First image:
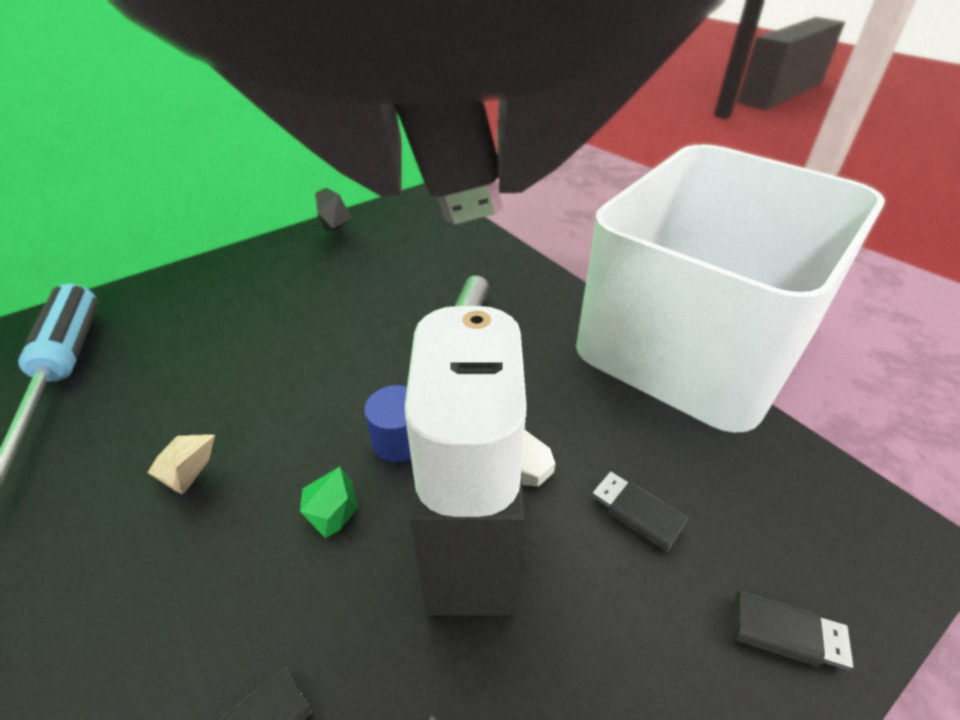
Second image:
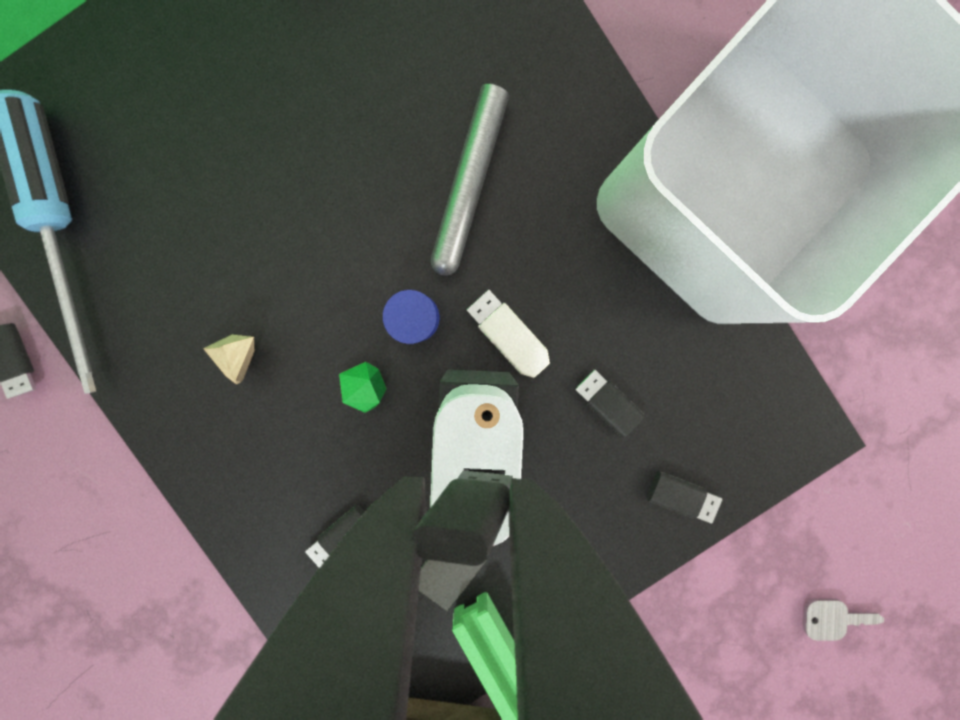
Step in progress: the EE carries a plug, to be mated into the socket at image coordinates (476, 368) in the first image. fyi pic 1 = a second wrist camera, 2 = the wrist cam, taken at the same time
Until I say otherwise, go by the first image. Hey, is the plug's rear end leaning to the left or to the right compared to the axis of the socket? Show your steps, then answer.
Leading end at [474, 214]
20 mm back along its center line: [450, 136]
If it were straight, that would be at [473, 127]
The difference has a component of 23.6 px to the left
At about 4.77 px/mm, that's 23.6 / 4.77 = 4.9 mm
Its rear end leans asin(4.9 / 20) = 14° that way, so its leading end points to the right
Answer: left
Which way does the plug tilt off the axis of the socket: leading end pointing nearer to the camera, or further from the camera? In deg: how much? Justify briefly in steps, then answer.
If it were straight, the plug would be seen about 62° from end-on
It's seen about 55° from end-on
Its rear end leans 62 - 55 = 7° nearer to the camera, so its leading end points further from the camera
Answer: further, 7°
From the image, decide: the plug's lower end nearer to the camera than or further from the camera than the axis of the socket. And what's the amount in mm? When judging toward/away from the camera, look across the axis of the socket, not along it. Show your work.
The first image: leading end at [474, 214], socket at [476, 368]
The second image: leading end at [487, 480], socket at [484, 476]
Let g be the gap along the axis, d the offset away from the first image's camera, and s the offset to the right in the first image
s ≈ -0.1 mm
In the first image it looks 36.3 mm out along the axis: 0.72 g + 0.69 d = 36.3
In the second image it looks 1.3 mm out along the axis: 0.26 g - 0.96 d + 0.09 s = 1.3
Solving: g = 41.1 mm, d = 9.8 mm
Answer: further, 9.8 mm
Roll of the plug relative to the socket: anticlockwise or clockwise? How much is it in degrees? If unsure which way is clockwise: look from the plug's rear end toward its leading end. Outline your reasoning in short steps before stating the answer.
Across its leading end, its midline runs from [446, 221] to [503, 207]
Matched to the socket, that would run from [446, 220] to [503, 207]
So it's rolled about 2° anticlockwise
Answer: anticlockwise, 2°
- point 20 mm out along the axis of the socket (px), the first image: [475, 310]
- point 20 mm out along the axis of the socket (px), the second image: [485, 493]
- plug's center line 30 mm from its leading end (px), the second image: [456, 533]
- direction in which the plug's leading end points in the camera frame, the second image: [0.25, -0.18, 0.95]
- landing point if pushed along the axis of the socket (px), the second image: [484, 447]
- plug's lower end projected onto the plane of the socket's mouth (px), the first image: [475, 344]
